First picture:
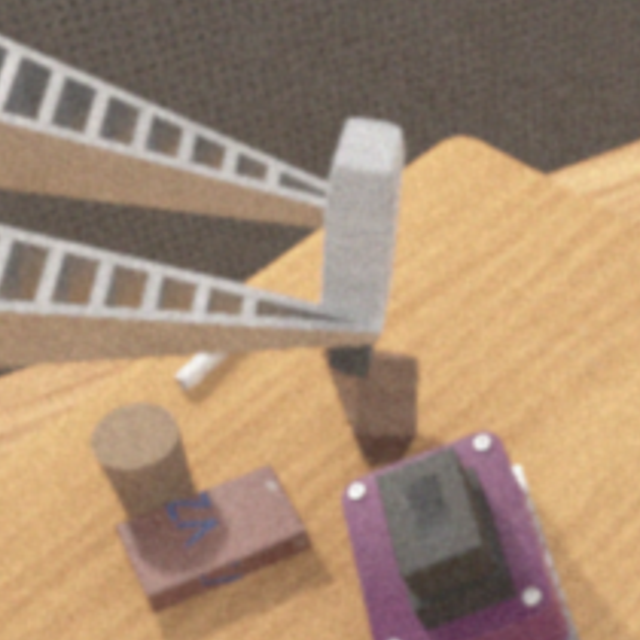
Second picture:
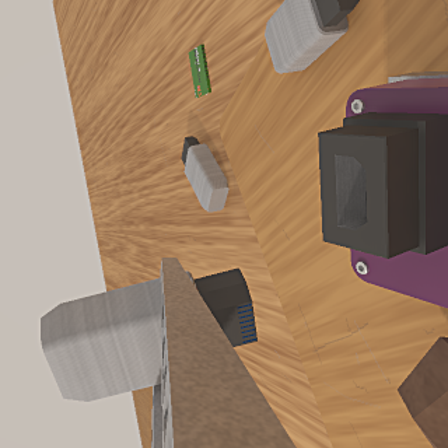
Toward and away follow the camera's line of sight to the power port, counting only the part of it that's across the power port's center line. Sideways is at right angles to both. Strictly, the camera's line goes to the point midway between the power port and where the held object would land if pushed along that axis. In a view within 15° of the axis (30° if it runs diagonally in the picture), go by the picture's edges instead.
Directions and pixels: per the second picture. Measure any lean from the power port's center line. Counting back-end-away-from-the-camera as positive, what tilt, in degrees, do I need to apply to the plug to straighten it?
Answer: -27 degrees

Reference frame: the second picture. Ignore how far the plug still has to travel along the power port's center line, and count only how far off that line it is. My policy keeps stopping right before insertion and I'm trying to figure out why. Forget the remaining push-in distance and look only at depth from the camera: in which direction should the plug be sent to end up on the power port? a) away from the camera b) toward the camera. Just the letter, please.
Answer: b

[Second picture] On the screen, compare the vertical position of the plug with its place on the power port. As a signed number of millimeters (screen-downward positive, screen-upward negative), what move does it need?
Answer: -19.9 mm

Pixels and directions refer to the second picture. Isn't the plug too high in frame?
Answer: No

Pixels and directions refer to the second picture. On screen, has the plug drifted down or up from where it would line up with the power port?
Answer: Down
